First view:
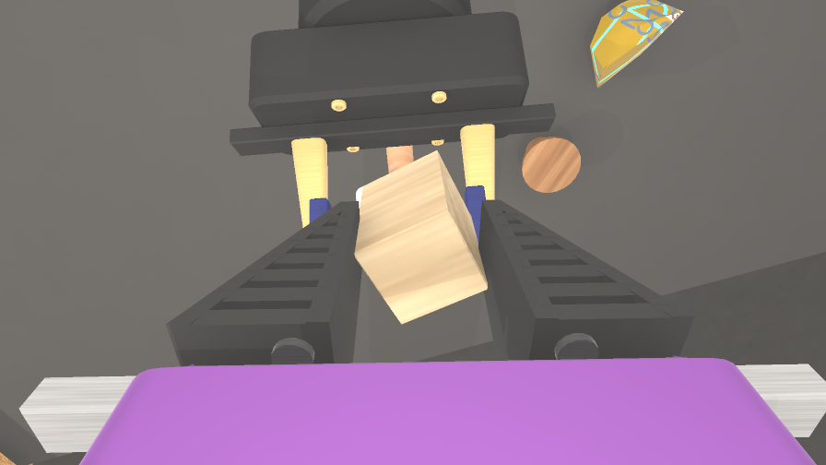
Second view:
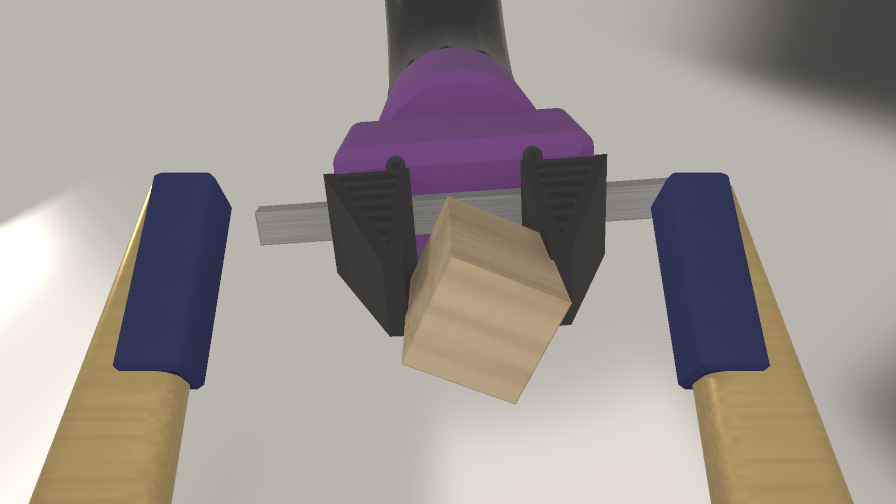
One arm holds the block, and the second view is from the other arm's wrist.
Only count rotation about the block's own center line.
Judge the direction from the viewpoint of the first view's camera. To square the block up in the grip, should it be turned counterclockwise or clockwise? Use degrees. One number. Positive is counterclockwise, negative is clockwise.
-27
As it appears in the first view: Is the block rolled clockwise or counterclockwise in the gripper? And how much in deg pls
counterclockwise, 27°
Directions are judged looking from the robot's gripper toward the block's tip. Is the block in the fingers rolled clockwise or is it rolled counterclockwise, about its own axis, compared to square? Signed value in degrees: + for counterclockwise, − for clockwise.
27
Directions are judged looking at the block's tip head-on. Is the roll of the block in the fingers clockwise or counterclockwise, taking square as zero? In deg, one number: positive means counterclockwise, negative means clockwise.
-27
